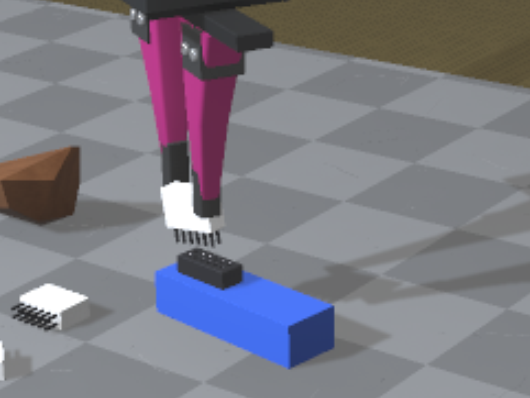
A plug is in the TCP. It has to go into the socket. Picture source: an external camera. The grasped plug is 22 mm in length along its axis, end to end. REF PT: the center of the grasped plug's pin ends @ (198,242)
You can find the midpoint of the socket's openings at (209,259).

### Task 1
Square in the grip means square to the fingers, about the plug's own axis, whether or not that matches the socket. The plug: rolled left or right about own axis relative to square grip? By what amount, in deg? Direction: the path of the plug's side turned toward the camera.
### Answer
right, 27 degrees

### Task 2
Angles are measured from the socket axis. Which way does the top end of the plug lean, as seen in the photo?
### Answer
Left

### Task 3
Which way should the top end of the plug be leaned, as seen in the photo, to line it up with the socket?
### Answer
Right
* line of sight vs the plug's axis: 71 degrees
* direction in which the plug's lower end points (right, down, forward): [0.17, 0.95, 0.28]

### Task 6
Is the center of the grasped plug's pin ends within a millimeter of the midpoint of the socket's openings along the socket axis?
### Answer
no
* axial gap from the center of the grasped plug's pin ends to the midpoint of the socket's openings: 7 mm
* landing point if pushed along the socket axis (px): (199,260)
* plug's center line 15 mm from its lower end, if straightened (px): (196,205)
